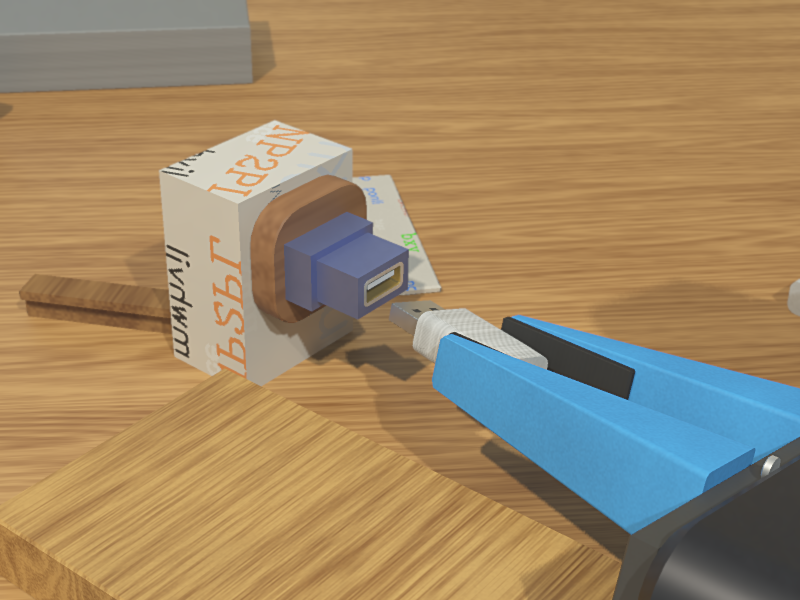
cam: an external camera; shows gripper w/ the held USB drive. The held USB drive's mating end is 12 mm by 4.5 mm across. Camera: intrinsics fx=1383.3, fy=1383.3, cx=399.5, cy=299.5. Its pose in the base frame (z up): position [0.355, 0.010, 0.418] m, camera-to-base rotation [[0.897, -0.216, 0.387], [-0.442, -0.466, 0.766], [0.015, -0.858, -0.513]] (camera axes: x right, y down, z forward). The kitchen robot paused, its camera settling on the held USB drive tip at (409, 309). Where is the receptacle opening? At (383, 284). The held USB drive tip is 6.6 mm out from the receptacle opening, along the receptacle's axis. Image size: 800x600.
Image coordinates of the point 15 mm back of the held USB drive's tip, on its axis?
(448, 334)
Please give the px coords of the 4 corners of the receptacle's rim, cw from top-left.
(366, 284), (400, 264), (400, 283), (366, 303)
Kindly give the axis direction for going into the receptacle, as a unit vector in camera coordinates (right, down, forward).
[-0.77, -0.34, 0.54]
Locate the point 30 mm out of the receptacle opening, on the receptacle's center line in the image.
(484, 327)
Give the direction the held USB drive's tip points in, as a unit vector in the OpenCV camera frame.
[-0.59, -0.37, 0.72]
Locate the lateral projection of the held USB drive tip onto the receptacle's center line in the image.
(405, 293)
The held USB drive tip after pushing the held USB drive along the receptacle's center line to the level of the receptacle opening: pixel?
(388, 300)
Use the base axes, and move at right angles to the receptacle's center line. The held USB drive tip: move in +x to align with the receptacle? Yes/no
No
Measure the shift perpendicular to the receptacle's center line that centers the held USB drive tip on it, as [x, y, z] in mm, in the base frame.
[-1.5, -0.7, 5.3]
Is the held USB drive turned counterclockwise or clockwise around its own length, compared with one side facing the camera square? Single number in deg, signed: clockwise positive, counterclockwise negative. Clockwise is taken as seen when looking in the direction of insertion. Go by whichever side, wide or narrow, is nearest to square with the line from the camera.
-28
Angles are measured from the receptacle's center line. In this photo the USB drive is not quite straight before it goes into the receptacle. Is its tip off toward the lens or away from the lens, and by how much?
Away from the lens, 13°
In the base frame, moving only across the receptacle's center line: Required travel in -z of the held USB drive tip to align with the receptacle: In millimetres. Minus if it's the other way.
-5.3
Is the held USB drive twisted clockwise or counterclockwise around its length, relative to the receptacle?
Clockwise
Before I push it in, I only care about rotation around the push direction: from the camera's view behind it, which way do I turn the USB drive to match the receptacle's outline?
Counterclockwise
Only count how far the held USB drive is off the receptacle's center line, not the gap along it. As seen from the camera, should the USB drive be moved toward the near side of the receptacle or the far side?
near
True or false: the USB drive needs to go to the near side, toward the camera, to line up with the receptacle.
True
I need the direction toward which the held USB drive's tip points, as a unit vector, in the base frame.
[-0.17, 0.98, -0.06]
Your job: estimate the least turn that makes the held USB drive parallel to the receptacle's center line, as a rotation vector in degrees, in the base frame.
[3, 1, 14]
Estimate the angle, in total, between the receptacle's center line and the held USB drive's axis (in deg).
15 degrees
